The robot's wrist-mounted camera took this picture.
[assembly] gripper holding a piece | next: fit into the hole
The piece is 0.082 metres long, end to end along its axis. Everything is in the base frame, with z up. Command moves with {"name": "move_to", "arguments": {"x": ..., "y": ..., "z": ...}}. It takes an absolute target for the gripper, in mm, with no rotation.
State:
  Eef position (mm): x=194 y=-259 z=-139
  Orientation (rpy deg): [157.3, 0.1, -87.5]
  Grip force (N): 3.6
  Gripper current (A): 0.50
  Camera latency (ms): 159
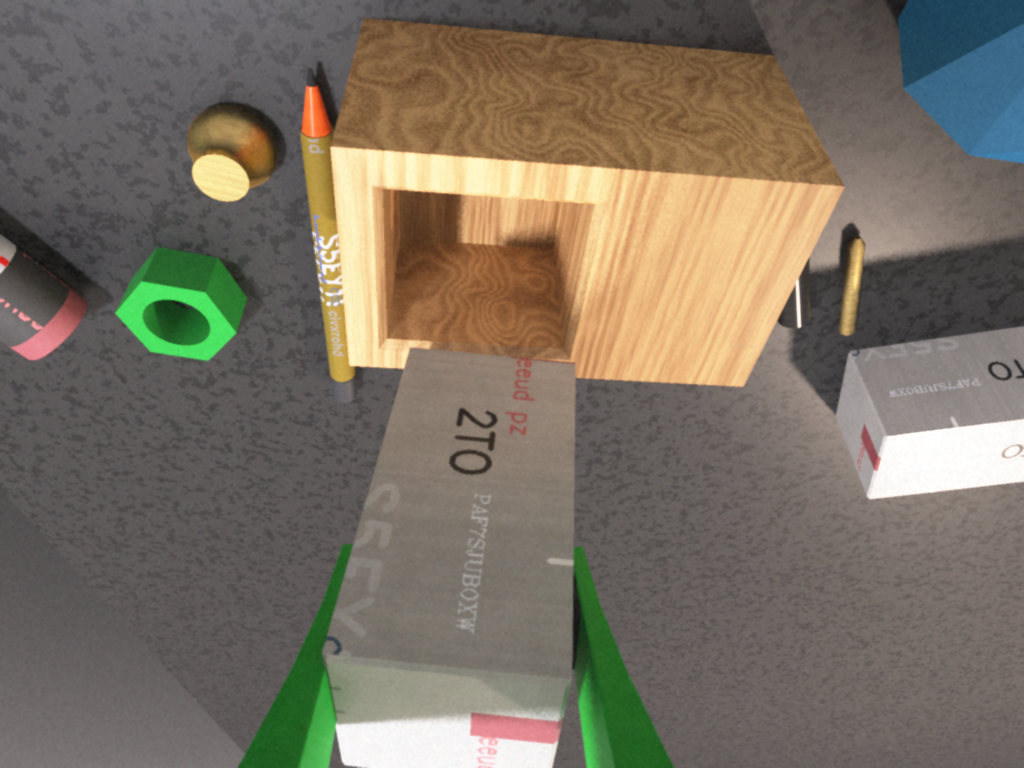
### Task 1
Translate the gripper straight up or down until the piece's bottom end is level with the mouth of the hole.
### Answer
{"name": "move_to", "arguments": {"x": 194, "y": -259, "z": -150}}
